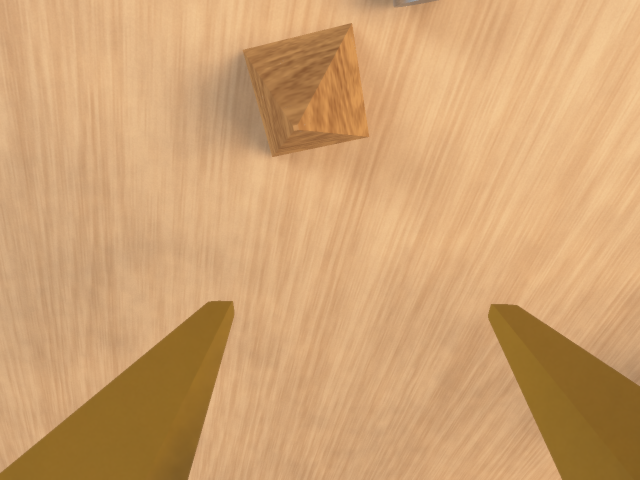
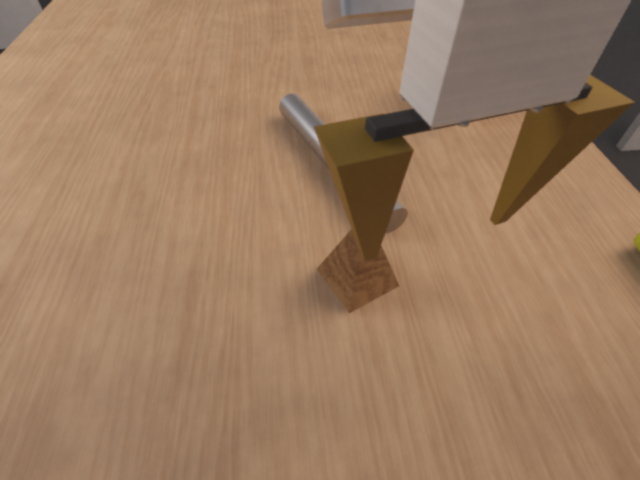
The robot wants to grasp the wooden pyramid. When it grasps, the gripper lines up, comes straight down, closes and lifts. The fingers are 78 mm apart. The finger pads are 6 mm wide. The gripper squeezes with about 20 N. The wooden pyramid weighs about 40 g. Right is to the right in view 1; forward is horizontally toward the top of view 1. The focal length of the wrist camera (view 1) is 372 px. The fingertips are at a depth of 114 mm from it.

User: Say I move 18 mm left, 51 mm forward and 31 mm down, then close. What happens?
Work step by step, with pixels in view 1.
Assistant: Open fingertips: (184, 117) and (429, 117)
Their height above the table: 67 mm
Way in: clear.
The fingers overlap it by 10 mm from their tips.
Width at the pads: 8 mm
Once gripped, the pads press on it about 20° from head-on.
Weight: about 40 g
Center of mass: (306, 101), 1 mm horizontally from the middle of where it's gripped
The pads can hold that.
Answer: It's held firmly, and lifts cleanly.
